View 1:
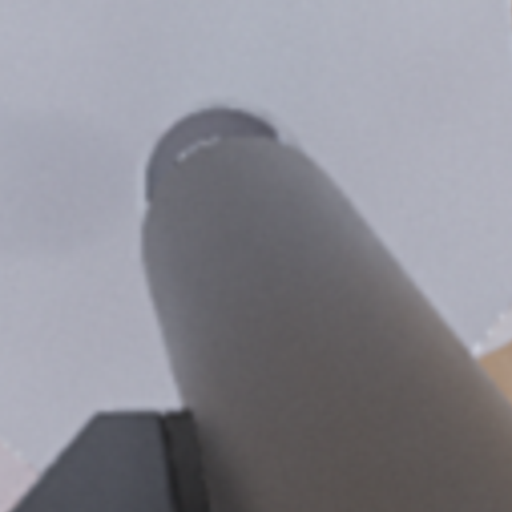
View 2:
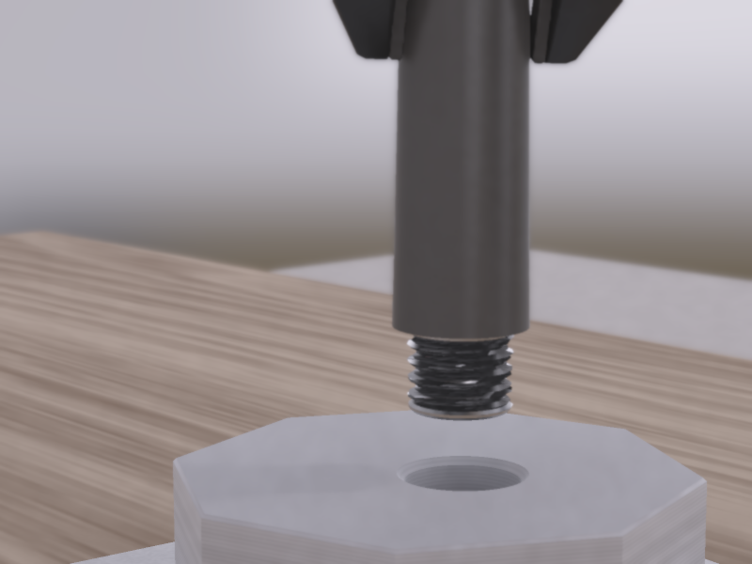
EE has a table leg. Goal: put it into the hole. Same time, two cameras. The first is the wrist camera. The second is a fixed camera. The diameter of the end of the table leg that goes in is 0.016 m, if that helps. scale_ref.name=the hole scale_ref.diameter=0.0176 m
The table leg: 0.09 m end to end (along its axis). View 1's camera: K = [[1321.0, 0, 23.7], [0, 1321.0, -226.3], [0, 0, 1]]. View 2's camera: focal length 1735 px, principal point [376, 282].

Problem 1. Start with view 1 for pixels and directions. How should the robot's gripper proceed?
It's lined up and straight, so push it straight in.
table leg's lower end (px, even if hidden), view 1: [230, 210]
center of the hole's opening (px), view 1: [223, 188]
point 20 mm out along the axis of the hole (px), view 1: [248, 237]
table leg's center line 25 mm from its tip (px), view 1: [269, 286]
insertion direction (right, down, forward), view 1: [0.03, 0.08, 1.00]
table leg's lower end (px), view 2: [459, 408]
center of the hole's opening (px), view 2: [462, 472]
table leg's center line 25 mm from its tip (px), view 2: [461, 243]
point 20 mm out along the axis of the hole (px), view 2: [463, 342]
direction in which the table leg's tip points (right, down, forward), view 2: [0.00, 0.99, 0.16]
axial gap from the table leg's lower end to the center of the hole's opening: 10 mm
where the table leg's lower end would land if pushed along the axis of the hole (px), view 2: [459, 473]
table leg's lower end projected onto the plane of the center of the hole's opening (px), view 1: [219, 188]
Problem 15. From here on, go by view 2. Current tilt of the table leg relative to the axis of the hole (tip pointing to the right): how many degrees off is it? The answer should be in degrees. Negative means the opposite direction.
0
